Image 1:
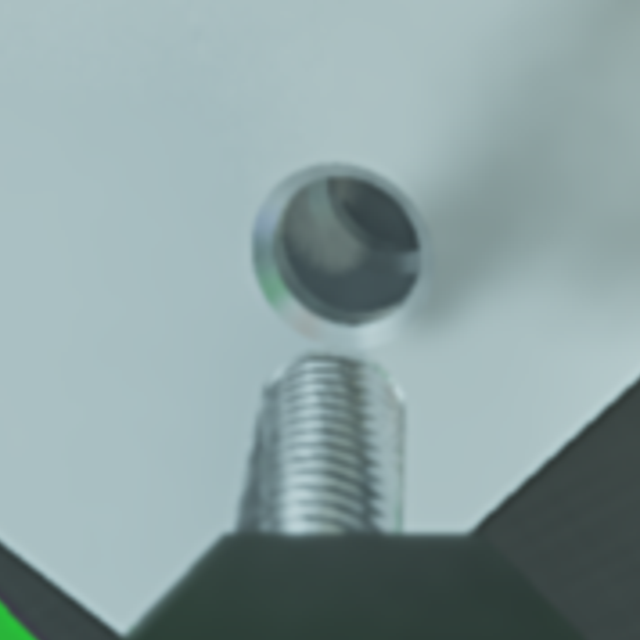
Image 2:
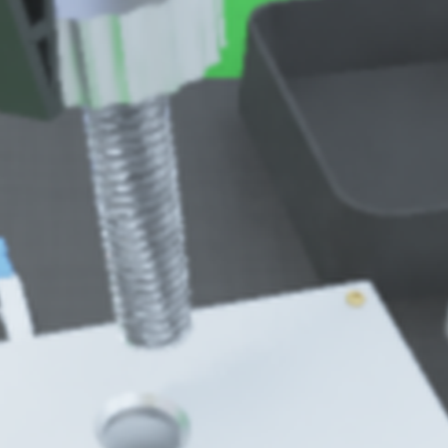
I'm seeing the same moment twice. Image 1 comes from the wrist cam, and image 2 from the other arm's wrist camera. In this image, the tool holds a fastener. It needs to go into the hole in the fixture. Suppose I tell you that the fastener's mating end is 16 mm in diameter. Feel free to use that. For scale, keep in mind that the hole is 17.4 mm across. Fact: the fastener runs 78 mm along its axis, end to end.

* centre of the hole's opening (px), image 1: x=341, y=259
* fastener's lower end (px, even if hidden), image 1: x=332, y=413
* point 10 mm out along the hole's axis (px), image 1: x=318, y=293
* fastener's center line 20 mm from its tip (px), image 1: x=320, y=512
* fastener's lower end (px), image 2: x=156, y=332
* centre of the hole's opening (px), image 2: x=142, y=427
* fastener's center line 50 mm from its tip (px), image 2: x=127, y=117
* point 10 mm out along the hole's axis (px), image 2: x=144, y=395
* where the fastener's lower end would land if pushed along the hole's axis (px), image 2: x=151, y=395
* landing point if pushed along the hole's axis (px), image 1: x=375, y=339

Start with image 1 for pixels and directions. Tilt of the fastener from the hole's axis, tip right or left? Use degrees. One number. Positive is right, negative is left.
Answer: -11.6

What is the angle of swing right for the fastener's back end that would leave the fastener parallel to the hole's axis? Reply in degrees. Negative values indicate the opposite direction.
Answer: -11.6

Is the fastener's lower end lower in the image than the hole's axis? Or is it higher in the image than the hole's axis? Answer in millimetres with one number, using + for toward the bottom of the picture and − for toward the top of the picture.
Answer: 9.1

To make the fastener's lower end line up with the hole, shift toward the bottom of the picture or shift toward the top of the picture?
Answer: up

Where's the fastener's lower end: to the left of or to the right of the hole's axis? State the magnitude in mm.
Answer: right, 4.0 mm

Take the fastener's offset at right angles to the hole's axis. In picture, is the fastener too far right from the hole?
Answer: Yes

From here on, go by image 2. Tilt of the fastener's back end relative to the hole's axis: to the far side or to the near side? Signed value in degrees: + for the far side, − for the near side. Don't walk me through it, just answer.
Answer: 6.8

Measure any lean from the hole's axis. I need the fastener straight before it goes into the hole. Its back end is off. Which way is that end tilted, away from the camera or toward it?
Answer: Away from the camera.
